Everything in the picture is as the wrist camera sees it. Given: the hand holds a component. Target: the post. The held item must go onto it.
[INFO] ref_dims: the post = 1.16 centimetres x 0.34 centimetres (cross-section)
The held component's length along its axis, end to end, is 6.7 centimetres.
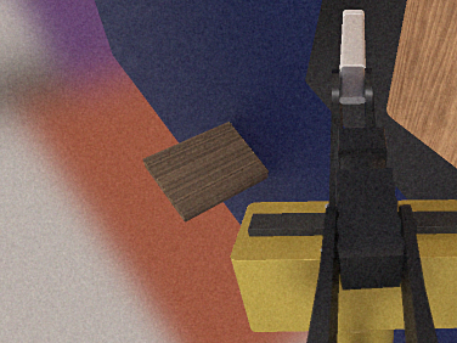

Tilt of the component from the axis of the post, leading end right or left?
Left
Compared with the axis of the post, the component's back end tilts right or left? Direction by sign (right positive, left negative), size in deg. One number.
2
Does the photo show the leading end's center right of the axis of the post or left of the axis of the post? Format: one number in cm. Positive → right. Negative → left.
0.38
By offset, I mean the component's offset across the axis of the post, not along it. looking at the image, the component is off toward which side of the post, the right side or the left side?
the right side
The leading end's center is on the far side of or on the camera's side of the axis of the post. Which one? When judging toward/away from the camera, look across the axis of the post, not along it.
Far side
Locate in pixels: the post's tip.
[352, 100]
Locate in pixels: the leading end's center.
[361, 137]
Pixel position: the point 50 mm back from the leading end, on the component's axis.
[368, 230]
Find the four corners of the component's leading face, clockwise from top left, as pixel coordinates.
[337, 128], [384, 126], [383, 147], [339, 148]
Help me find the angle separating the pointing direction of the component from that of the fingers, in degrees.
2°
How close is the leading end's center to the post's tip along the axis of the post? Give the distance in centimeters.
2.34 cm
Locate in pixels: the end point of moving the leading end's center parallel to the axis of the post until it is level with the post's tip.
[360, 106]
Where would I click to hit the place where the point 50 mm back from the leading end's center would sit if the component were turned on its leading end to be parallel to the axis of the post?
[362, 229]
